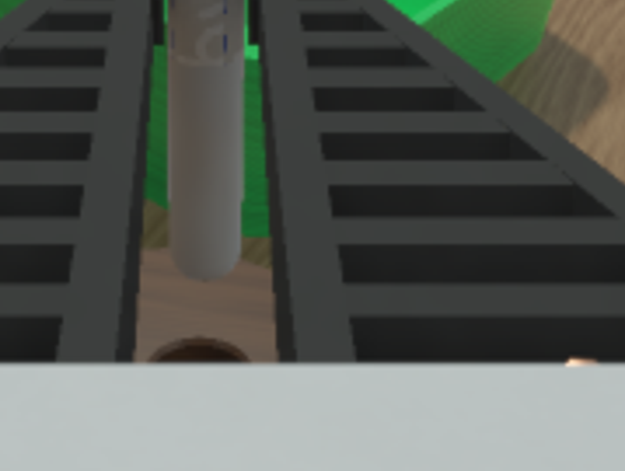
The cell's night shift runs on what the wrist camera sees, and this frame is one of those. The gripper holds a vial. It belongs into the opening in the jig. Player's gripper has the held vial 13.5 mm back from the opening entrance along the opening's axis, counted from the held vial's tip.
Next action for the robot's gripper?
It's lined up and straight, so push it straight in.

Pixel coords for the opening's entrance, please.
[198, 369]

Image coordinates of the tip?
[204, 275]

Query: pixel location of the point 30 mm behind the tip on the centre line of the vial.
[205, 45]

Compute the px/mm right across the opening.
8.2

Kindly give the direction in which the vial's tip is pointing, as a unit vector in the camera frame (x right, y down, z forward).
[0.00, 0.93, 0.38]

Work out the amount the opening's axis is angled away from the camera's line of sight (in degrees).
53°

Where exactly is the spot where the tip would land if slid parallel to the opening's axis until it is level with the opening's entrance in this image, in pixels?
[204, 369]
